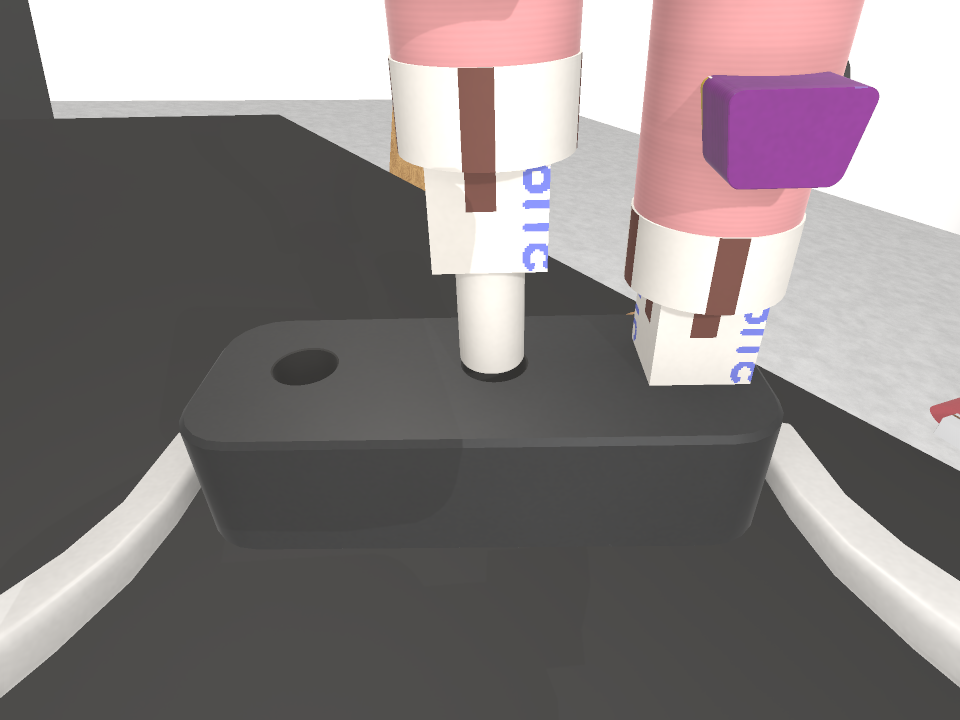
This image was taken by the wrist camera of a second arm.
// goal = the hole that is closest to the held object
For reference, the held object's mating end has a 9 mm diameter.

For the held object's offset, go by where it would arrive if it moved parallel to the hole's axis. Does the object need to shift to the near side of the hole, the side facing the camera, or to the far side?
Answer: far
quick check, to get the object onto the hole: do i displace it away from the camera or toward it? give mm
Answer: away from the camera, 2.3 mm
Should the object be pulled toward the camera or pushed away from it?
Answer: pushed
